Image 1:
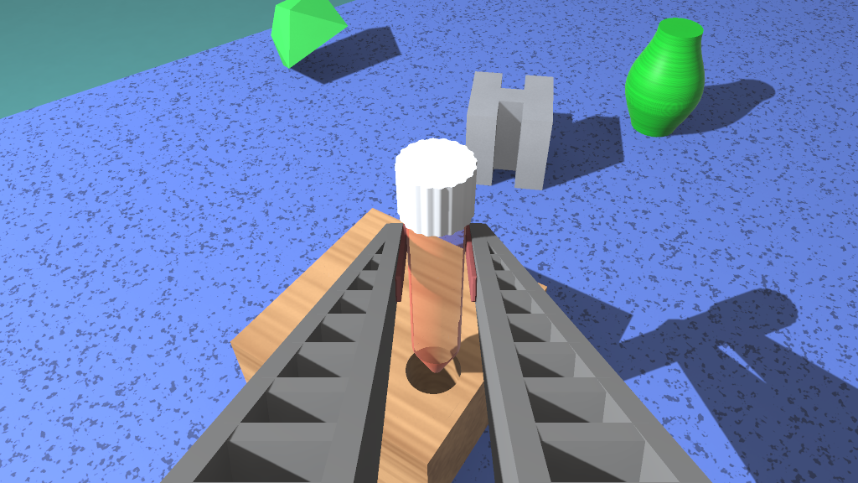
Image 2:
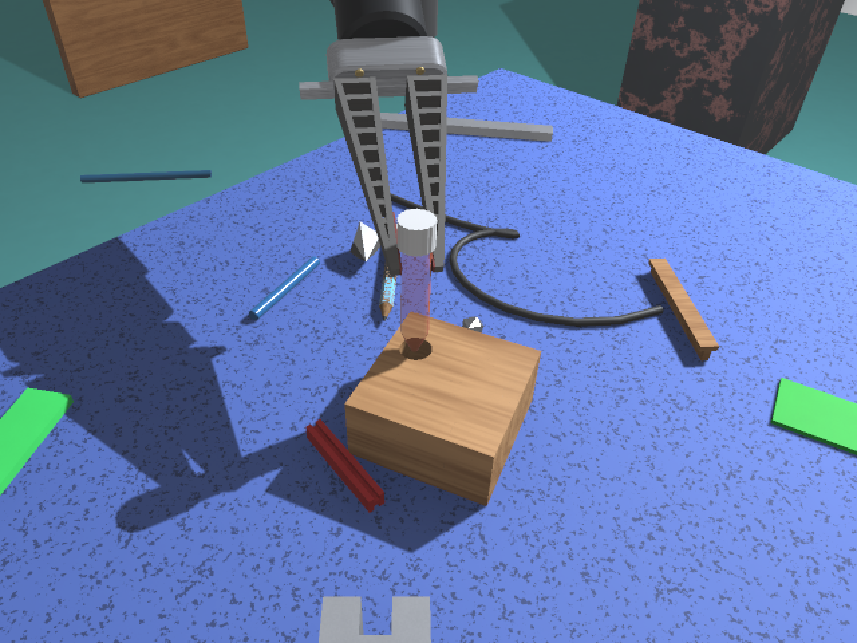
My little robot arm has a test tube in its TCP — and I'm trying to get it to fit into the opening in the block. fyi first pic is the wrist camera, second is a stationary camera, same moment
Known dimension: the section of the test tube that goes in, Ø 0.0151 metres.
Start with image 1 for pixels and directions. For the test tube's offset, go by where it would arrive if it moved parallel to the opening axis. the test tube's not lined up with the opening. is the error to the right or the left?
to the right
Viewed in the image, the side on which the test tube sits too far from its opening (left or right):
Right
